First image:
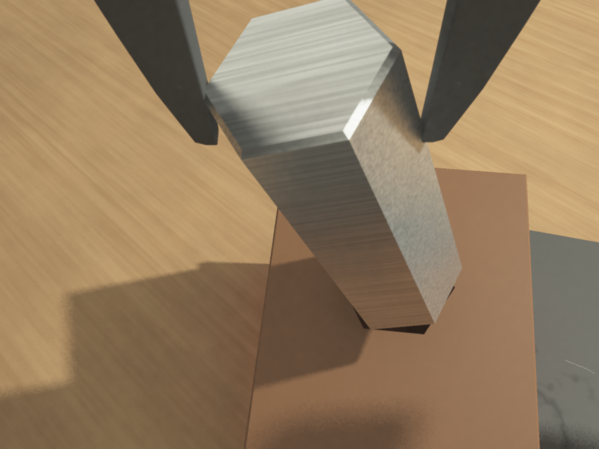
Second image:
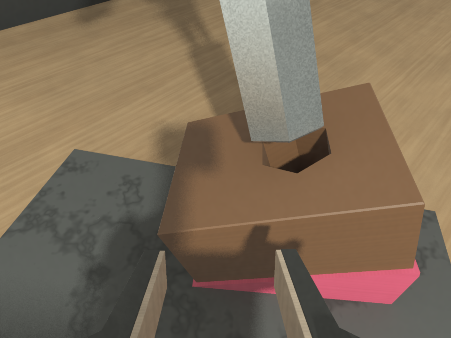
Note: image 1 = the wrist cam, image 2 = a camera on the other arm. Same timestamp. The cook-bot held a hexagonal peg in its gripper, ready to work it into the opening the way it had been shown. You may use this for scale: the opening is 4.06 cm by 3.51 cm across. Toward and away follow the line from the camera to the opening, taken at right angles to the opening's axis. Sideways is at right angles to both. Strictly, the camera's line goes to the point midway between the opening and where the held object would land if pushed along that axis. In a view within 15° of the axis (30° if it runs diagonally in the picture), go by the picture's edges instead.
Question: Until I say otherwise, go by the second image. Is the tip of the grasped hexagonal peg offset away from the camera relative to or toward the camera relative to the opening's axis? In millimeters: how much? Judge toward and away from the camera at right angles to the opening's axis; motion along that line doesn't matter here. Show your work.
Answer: The second image: tip at (285, 128), opening at (294, 146)
The first image: tip at (399, 276), opening at (396, 282)
Let g be the gap along the axis, d the offset away from the second image's camera, and s the offset to the right in the second image
s ≈ -2.5 mm
In the second image it looks 9.9 mm out along the axis: 0.75 g + 0.66 d + 0.01 s = 9.9
In the first image it looks 0.6 mm across the axis (right is positive): -0.95 d - 0.32 s = 0.6
Solving: g = 13.0 mm, d = 0.2 mm
Final answer: Away, 0.2 mm
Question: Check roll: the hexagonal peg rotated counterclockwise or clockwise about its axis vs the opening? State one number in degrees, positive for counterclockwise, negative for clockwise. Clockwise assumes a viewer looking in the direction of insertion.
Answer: 6
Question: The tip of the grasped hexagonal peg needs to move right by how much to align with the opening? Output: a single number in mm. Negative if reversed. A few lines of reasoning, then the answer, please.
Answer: Tip at (285, 128), opening at (294, 146)
Gap along the axis ≈ 13.0 mm
Pushed straight in, it lands at (289, 147)
Its miss has a component of 4.9 px left
Scale that way ≈ 1.91 px/mm
Offset = 4.9 / 1.91 = 2.6 mm
Final answer: 2.6
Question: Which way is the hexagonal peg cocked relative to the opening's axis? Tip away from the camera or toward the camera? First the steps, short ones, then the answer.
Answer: If it were straight, the hexagonal peg would be seen about 52° from end-on
It's seen about 69° from end-on
Its back end leans 69 - 52 = 17° away from the camera, so its tip points toward the camera
Final answer: Toward
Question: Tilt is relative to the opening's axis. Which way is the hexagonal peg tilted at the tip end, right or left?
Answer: Left
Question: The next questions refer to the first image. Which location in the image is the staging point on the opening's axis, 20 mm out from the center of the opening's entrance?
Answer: (402, 261)
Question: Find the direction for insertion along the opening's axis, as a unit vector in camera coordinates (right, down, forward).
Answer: [0.04, 0.41, 0.91]
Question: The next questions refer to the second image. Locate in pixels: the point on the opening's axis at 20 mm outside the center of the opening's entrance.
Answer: (287, 116)
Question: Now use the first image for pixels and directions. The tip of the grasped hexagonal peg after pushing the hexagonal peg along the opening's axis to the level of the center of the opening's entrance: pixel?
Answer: (395, 289)
